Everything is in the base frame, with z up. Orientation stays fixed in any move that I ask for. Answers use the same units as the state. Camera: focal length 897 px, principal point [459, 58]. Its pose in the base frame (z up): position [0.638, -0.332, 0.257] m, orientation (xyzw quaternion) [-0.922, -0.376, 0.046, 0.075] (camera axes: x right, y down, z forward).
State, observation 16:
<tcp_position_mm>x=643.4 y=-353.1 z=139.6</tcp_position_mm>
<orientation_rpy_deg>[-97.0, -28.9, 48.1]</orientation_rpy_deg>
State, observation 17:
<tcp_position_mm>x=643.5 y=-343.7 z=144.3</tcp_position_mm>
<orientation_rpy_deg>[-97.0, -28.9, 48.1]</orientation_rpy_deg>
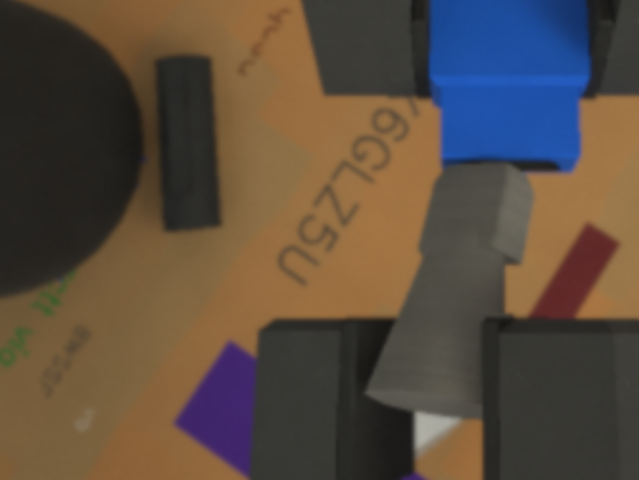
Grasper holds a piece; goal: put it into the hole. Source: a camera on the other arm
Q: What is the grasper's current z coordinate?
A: 144.3
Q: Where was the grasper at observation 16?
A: x=643.4 y=-353.1 z=139.6
